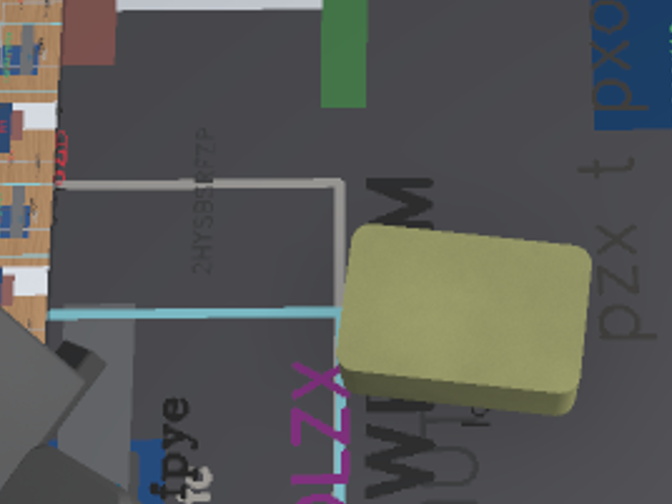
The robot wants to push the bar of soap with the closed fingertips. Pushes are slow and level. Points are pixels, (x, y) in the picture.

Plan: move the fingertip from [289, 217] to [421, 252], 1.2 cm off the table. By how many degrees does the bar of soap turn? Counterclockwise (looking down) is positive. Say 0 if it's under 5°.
-11
